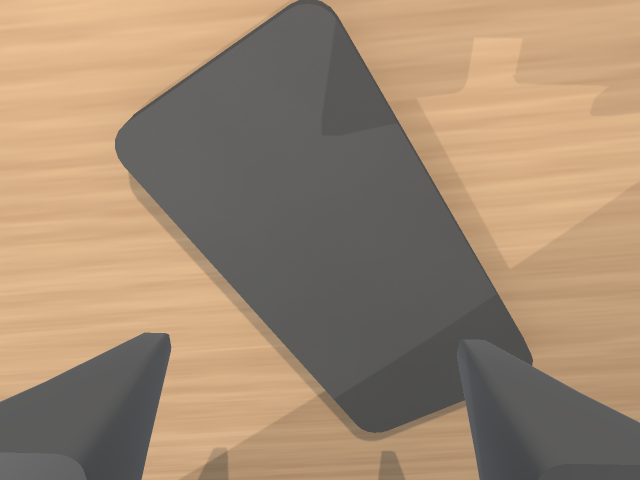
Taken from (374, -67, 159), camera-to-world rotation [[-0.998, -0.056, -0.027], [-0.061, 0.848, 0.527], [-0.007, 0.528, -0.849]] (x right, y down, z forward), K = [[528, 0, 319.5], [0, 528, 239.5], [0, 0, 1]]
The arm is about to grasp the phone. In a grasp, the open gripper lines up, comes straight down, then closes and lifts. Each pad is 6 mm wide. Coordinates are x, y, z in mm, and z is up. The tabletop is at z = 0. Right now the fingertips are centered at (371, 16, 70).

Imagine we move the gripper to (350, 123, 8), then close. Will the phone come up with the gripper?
No
